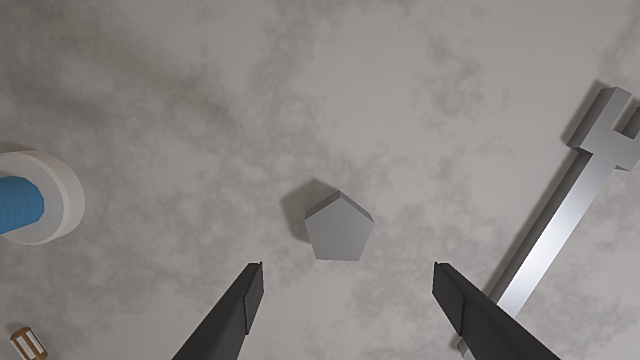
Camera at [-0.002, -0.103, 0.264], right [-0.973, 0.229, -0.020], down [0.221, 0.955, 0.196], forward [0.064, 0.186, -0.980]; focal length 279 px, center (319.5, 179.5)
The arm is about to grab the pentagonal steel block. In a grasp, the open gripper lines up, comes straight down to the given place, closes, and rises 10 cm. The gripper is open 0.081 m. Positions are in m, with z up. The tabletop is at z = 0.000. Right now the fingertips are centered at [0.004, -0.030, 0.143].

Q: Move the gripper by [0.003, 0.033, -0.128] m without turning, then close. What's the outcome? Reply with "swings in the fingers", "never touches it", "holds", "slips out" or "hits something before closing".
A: holds
